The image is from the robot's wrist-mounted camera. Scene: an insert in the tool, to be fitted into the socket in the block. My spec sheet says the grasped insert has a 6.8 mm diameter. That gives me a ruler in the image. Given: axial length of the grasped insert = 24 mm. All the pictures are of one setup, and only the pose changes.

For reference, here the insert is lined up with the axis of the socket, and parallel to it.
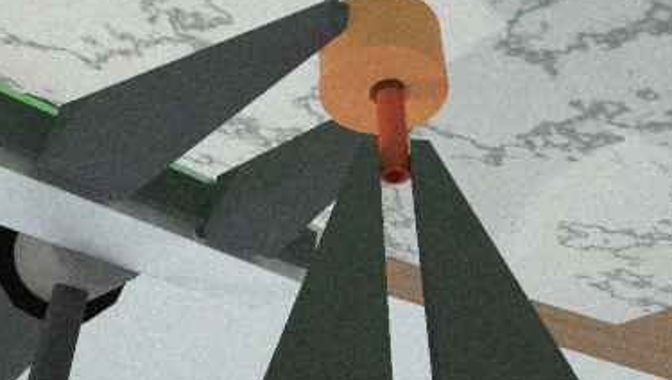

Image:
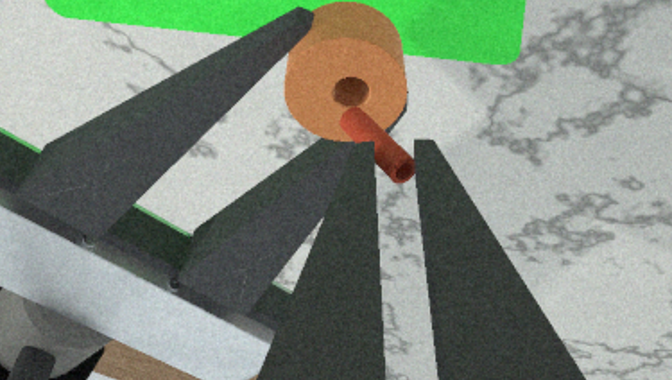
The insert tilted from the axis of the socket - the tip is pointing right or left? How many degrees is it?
Left, 29 deg

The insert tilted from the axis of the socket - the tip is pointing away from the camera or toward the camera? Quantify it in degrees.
Away, 2 deg

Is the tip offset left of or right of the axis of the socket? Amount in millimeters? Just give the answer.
0 mm

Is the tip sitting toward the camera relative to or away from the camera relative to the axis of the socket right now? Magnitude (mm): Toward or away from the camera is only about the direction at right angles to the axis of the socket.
0 mm

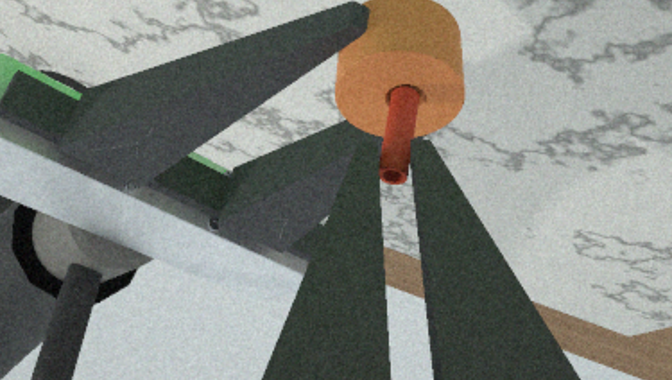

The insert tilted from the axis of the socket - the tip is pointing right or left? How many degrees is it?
Right, 7 deg

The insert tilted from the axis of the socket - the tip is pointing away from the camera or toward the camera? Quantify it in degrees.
Toward, 1 deg

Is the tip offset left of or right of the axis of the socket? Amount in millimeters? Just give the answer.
0 mm

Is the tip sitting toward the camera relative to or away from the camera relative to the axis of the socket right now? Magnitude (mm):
Toward, 1 mm

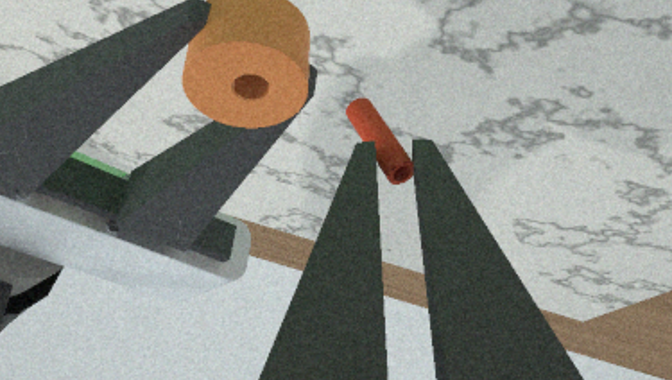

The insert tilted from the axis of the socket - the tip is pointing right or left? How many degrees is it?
Left, 22 deg

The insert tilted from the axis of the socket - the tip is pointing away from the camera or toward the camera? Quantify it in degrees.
Away, 9 deg

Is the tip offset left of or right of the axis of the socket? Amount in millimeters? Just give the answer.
Right, 27 mm

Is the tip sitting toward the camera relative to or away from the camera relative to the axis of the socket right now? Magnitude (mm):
Toward, 4 mm

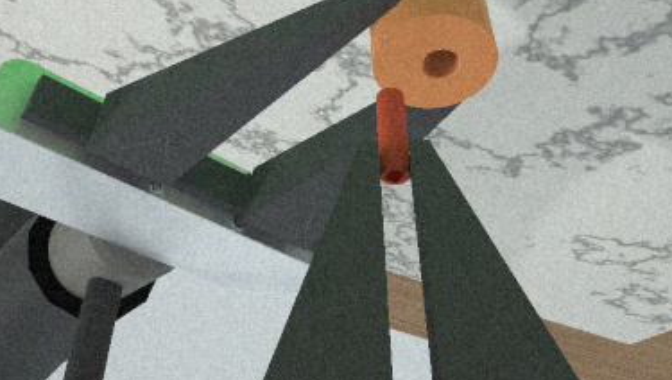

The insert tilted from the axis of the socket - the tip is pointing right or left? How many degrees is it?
Right, 1 deg

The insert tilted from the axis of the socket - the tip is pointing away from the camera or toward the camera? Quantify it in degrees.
Toward, 3 deg

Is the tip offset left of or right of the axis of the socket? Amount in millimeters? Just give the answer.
Left, 13 mm

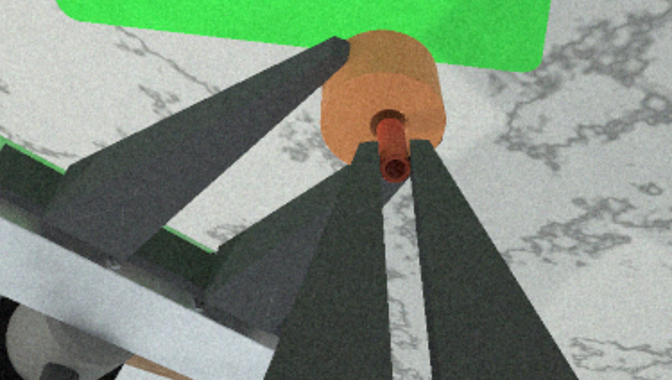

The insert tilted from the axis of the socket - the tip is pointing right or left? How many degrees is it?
Left, 1 deg

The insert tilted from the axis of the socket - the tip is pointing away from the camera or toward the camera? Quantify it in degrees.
Away, 18 deg

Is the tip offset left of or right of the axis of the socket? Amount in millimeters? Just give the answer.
0 mm

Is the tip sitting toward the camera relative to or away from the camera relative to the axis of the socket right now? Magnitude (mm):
0 mm

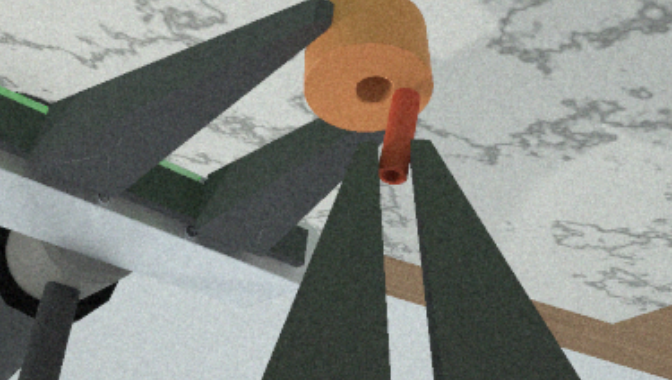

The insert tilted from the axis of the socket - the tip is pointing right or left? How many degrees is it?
Right, 12 deg

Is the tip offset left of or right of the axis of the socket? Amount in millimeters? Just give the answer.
Right, 8 mm

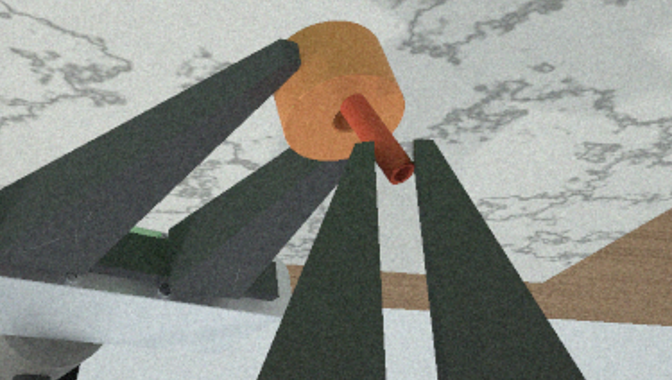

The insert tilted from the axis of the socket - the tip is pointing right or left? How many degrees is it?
Left, 12 deg

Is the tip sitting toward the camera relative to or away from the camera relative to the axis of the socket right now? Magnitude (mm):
Toward, 8 mm
